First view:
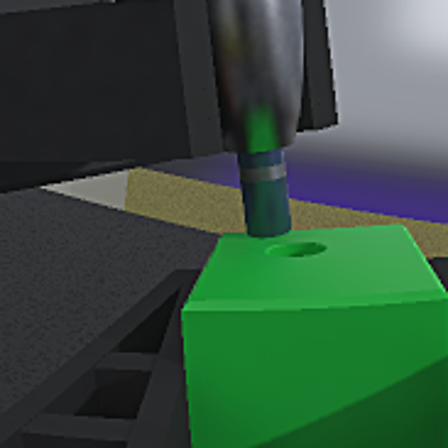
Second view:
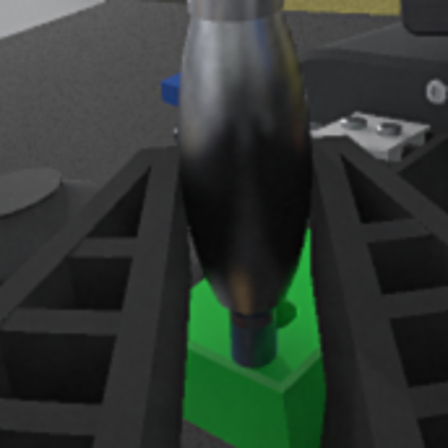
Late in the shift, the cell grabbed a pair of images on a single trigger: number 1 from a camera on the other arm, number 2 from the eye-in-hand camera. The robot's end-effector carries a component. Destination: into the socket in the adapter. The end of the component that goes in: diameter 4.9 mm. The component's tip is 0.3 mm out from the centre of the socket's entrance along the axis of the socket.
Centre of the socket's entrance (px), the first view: (295, 249)
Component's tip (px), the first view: (269, 231)
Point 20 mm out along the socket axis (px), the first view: (286, 44)
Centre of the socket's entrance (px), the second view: (272, 313)
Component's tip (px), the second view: (253, 354)
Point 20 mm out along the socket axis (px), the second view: (252, 169)
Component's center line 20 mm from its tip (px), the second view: (247, 205)
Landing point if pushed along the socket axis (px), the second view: (254, 356)
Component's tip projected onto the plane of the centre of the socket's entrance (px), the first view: (269, 234)

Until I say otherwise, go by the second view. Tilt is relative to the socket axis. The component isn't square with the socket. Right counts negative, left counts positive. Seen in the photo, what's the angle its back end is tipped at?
-5°

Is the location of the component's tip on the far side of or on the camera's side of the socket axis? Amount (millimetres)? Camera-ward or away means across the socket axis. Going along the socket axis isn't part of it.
6.8 mm to the camera's side

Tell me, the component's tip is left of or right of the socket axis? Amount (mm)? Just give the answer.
2.7 mm left

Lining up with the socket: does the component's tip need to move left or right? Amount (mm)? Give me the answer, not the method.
2.7 mm right

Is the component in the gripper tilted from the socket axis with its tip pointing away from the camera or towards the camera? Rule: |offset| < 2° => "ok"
ok

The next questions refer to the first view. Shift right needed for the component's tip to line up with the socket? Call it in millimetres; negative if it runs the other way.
2.6
